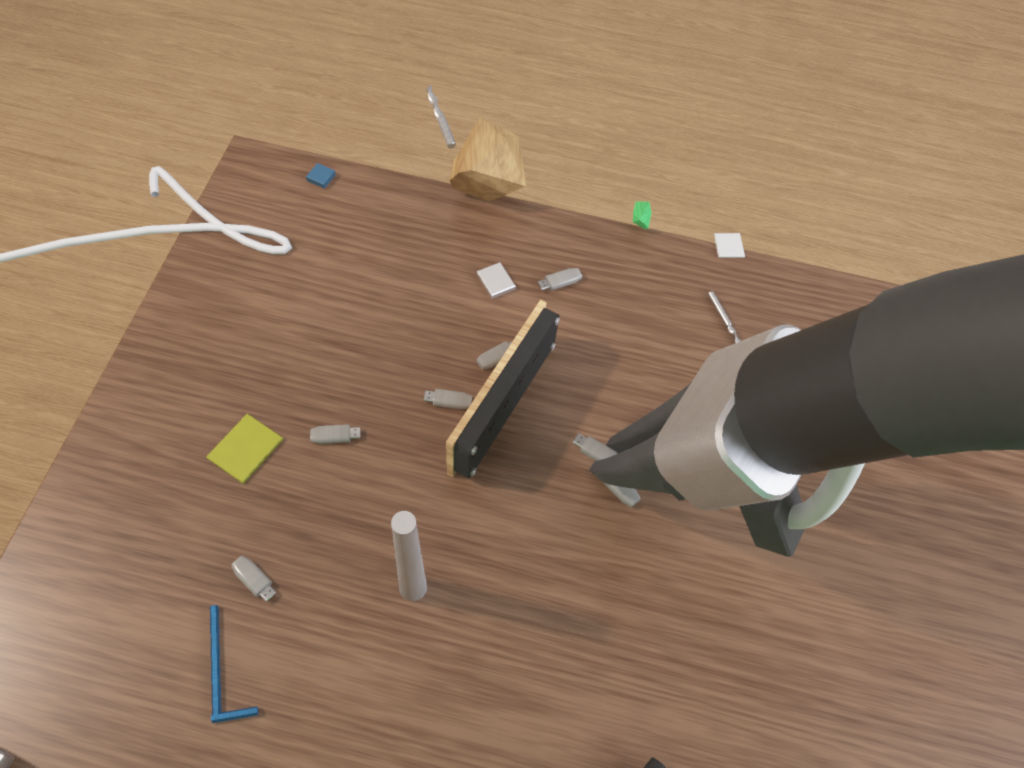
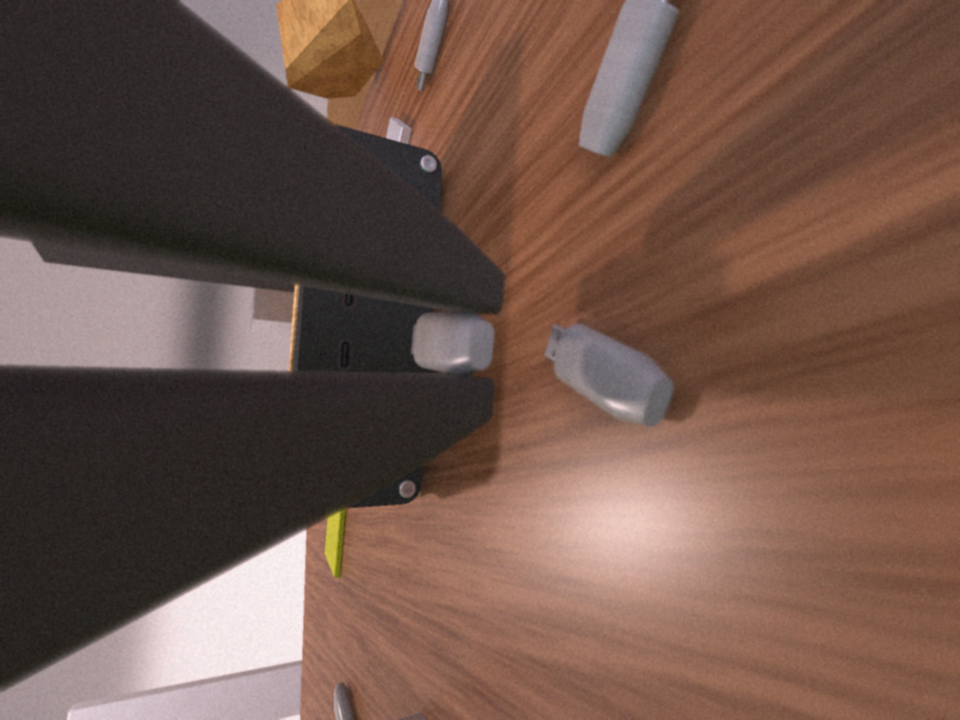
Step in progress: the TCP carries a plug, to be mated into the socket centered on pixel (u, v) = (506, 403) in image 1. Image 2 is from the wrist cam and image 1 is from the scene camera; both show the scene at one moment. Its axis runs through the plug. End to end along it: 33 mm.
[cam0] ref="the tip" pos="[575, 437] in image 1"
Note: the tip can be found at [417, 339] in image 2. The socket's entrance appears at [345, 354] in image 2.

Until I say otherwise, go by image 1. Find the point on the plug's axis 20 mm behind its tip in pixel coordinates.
[601, 453]

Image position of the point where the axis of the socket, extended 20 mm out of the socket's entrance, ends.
[533, 417]

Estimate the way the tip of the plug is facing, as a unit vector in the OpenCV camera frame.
[-0.84, -0.50, 0.22]

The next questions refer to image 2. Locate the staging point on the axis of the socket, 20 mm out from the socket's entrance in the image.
[360, 353]

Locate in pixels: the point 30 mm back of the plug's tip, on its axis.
[474, 344]

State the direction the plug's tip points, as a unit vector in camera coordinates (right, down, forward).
[-0.46, -0.05, 0.88]

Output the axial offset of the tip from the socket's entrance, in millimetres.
49.6 mm

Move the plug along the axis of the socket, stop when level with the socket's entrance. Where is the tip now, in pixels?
[364, 345]

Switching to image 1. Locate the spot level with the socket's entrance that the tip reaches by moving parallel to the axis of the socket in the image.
[508, 403]

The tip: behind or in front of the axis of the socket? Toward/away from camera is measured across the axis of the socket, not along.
Behind

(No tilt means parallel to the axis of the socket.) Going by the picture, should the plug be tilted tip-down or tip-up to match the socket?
tip-down

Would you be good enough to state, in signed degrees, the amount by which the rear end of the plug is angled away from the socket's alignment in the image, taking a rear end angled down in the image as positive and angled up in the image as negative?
+4°

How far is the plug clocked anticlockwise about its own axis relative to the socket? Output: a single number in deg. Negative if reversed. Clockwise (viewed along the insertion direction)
0
